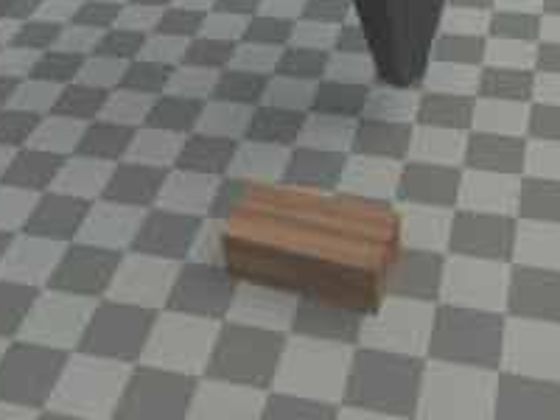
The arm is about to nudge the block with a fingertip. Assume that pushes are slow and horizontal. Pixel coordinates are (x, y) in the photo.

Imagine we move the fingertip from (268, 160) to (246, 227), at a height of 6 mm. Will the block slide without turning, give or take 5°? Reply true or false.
false
